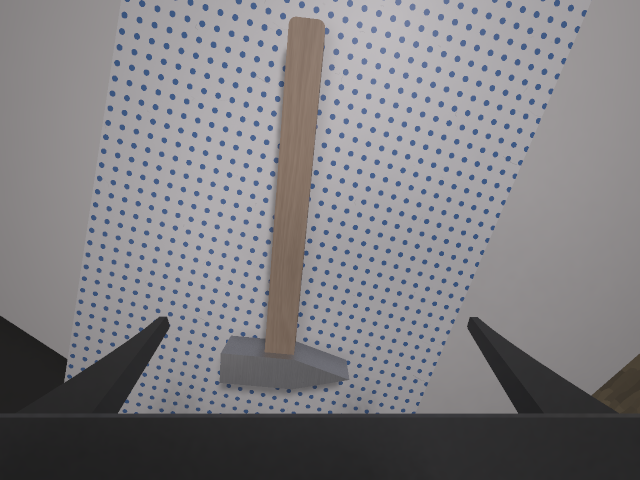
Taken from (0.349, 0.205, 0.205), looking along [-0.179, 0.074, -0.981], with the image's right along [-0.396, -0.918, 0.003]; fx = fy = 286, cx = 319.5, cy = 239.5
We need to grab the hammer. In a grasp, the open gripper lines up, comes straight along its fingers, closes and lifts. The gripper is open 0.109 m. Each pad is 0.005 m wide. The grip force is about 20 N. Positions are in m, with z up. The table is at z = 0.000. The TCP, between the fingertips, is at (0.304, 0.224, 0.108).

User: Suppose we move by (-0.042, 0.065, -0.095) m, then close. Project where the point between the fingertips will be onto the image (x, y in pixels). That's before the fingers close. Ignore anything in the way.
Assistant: (260, 341)

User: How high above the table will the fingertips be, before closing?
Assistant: 0.014 m

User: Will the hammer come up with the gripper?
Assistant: Yes

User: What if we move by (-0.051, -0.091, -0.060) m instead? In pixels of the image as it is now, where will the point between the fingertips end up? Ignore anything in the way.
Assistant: (497, 289)

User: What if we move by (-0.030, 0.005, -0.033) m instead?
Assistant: (332, 344)

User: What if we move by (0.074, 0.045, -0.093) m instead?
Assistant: (210, 181)

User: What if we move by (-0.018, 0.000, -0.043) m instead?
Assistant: (332, 311)

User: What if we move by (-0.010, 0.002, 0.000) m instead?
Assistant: (323, 346)

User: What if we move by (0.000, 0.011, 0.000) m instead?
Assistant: (291, 332)

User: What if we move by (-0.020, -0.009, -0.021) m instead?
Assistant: (354, 330)

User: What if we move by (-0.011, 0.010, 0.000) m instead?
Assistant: (306, 355)
